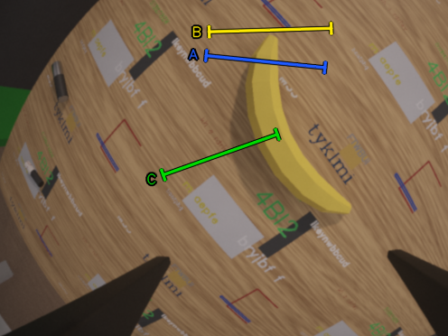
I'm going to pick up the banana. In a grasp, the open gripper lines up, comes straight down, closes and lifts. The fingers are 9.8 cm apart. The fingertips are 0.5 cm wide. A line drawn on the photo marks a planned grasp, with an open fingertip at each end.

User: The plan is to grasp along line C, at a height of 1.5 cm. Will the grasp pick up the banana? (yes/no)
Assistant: no
